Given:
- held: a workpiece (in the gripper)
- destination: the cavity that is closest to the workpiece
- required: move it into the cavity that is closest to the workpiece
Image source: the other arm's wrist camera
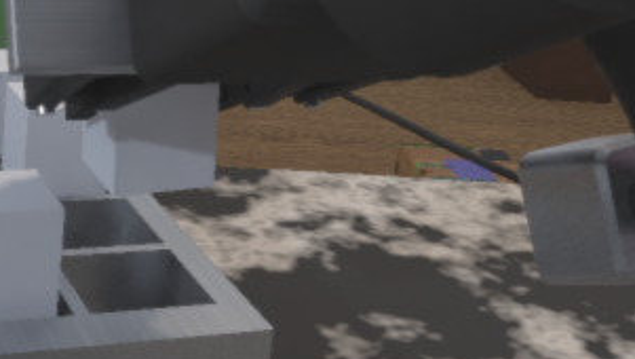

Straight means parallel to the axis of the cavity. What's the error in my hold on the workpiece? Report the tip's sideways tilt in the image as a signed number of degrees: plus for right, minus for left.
3°
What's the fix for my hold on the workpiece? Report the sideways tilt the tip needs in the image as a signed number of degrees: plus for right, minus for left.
-3°
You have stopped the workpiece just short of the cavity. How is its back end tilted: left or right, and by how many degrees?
Left, 3°
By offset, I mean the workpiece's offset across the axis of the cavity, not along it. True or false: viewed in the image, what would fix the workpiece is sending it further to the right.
False
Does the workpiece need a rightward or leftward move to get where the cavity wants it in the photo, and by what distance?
Leftward, 1 mm
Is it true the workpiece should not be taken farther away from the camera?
Yes
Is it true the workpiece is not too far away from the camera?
No
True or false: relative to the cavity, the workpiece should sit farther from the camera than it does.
False
